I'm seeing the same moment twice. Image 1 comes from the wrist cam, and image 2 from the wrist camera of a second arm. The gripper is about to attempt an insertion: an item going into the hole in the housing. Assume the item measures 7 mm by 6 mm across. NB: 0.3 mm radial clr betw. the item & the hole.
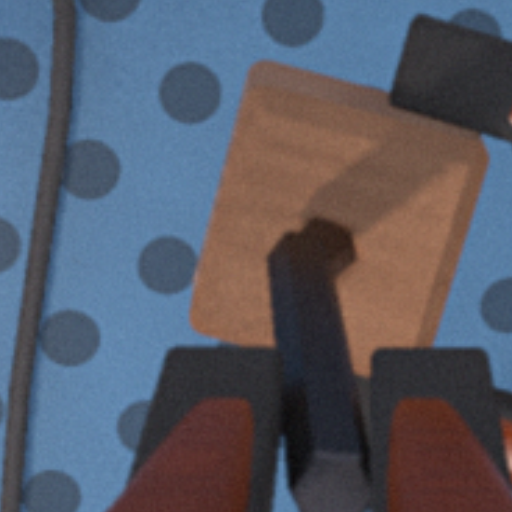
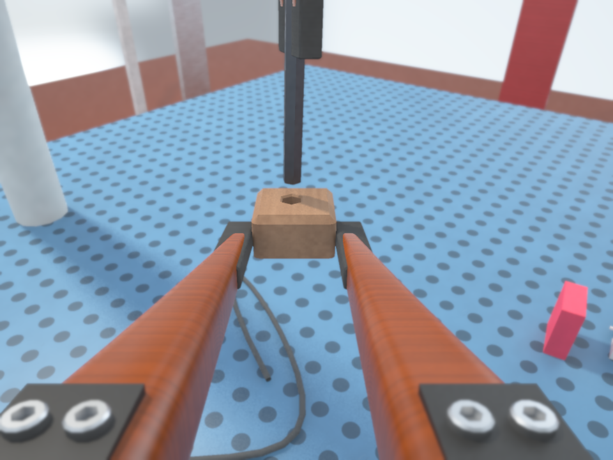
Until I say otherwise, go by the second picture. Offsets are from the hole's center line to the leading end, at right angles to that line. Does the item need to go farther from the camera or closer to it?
Closer to the camera, by 3 mm.

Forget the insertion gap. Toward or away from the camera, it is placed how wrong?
Too far away from the camera

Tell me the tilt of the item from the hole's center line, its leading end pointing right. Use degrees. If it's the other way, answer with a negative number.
-1.8

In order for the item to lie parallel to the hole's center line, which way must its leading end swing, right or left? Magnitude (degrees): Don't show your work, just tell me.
Right, 1.8°

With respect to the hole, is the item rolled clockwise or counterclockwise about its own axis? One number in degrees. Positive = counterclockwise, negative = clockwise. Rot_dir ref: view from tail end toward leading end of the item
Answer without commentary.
8.9

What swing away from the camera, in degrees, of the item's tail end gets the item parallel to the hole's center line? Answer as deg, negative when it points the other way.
1.4

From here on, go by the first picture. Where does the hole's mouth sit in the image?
(323, 251)

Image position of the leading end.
(298, 258)

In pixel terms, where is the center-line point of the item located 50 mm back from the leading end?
(323, 426)

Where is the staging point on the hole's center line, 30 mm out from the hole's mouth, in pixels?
(330, 344)

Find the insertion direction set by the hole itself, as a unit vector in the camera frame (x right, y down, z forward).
[-0.03, -0.34, 0.94]

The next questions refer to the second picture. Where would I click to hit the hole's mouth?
(291, 199)

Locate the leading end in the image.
(292, 181)

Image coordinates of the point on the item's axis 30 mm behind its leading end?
(293, 97)

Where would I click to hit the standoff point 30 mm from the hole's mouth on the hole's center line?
(290, 115)

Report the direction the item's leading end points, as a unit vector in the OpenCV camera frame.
[-0.03, 0.86, 0.51]

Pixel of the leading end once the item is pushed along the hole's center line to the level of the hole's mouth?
(292, 195)

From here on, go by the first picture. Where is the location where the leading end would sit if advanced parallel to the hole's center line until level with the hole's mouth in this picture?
(298, 243)
